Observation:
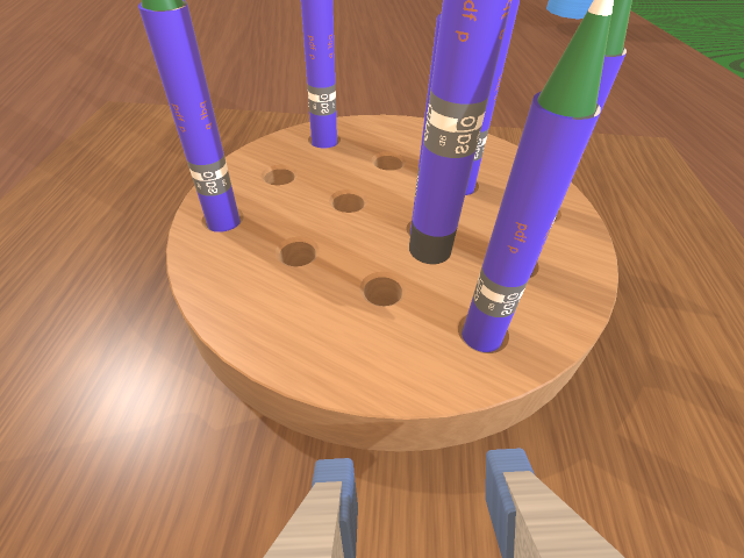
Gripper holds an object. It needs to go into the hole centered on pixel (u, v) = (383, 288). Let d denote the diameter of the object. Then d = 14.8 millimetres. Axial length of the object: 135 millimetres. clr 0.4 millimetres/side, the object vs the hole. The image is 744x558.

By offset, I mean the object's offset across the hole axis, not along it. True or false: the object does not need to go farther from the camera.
False
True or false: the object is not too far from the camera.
True
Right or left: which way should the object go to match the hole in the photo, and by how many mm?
Left, 15.4 mm
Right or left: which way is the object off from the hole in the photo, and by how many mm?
Right, 15.4 mm
